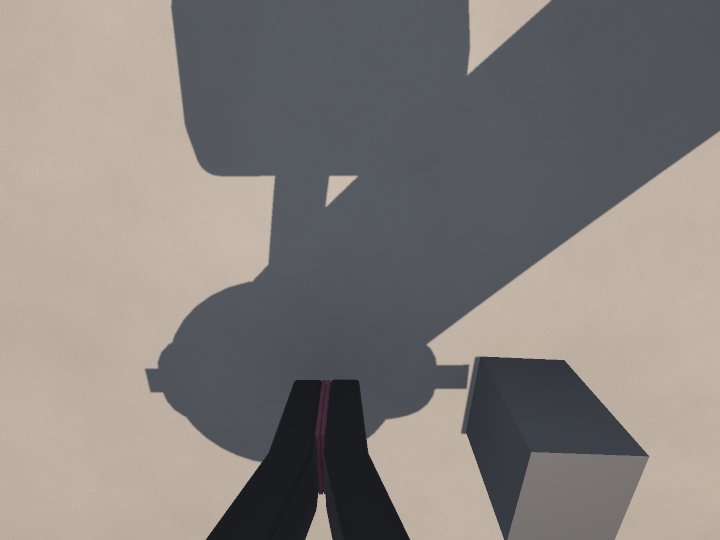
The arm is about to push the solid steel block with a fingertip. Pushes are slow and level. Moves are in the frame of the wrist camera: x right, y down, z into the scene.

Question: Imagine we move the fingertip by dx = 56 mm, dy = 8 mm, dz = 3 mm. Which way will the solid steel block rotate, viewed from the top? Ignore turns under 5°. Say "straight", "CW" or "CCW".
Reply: straight

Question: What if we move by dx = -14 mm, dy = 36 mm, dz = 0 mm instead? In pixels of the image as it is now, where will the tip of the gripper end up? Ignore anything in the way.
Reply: [283, 523]
